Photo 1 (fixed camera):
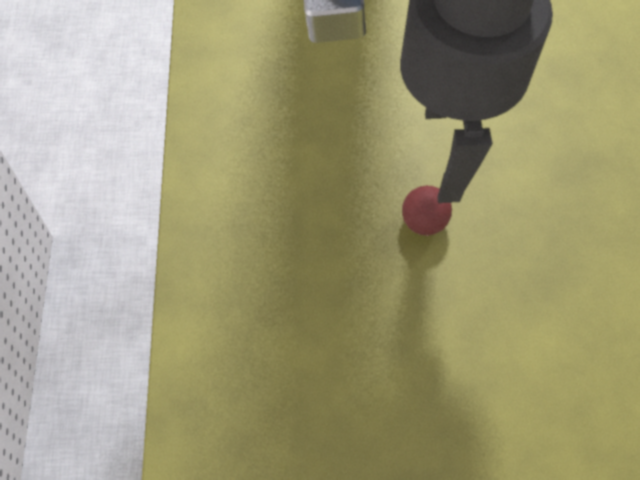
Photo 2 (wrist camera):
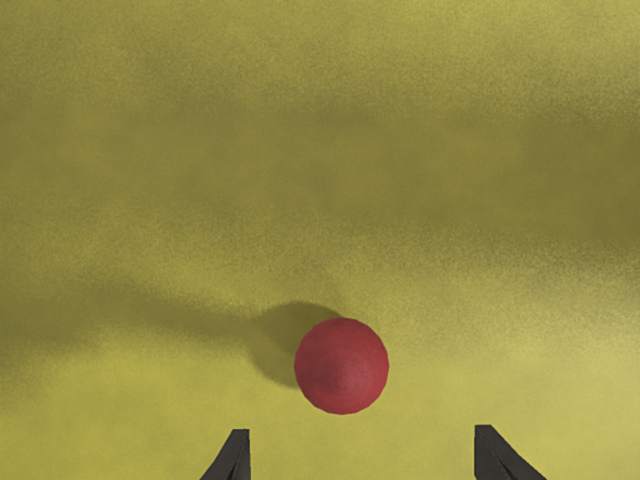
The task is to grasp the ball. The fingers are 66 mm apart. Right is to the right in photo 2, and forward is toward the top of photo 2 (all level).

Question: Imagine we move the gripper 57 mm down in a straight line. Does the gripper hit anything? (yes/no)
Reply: no
